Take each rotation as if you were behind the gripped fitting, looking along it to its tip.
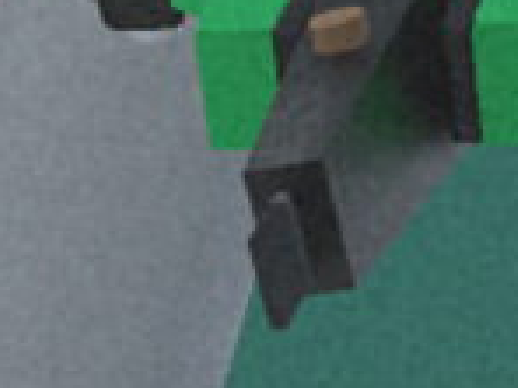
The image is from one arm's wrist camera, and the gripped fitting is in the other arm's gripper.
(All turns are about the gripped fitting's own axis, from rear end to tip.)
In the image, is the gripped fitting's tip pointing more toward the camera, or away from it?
toward
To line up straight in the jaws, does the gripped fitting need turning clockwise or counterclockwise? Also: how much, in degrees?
9° counterclockwise
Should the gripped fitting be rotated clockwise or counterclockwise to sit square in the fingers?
counterclockwise
